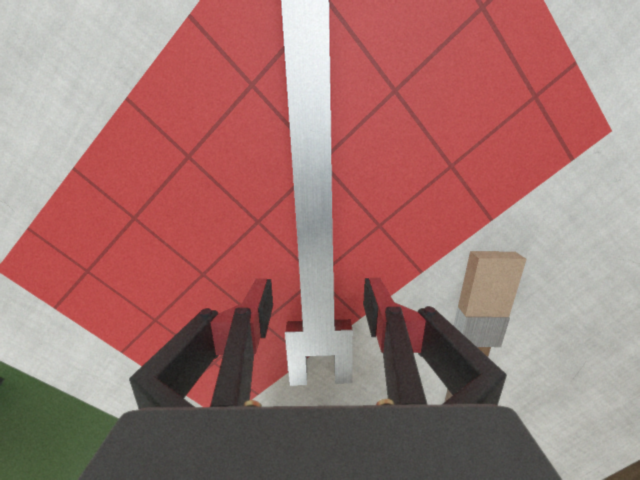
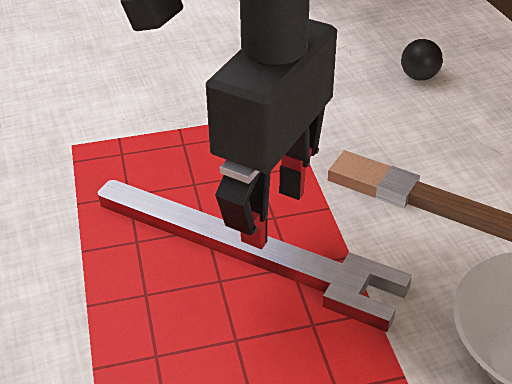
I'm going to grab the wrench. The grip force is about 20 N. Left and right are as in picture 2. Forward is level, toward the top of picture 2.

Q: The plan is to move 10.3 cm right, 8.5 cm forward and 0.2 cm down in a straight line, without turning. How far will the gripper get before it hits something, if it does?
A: All the way
